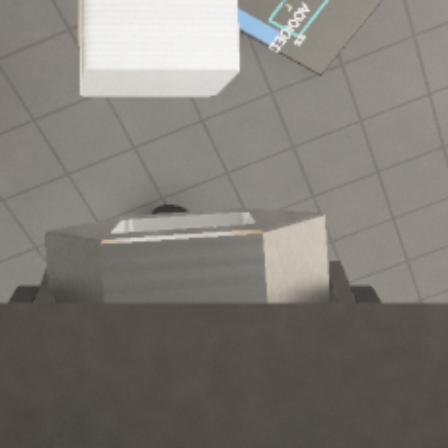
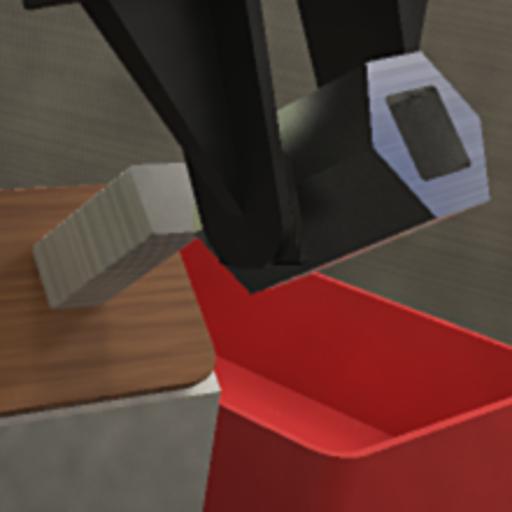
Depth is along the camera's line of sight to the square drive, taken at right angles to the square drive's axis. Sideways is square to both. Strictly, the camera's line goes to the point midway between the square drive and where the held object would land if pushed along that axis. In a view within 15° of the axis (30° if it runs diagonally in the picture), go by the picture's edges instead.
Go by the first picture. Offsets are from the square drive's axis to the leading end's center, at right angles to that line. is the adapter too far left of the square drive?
no
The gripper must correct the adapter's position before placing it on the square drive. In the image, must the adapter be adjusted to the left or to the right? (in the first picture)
To the left
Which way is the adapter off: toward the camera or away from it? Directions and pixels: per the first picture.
Away from the camera, 10 mm.
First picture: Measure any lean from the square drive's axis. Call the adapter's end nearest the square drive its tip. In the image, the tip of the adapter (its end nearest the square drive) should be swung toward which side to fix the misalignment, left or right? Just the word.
right
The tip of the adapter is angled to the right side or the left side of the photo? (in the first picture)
It is angled to the left side.
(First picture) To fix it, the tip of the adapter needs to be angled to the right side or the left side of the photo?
It needs to be angled to the right side.
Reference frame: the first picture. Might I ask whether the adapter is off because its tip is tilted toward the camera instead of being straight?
Yes
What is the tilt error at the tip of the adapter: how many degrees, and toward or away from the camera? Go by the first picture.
7° toward the camera
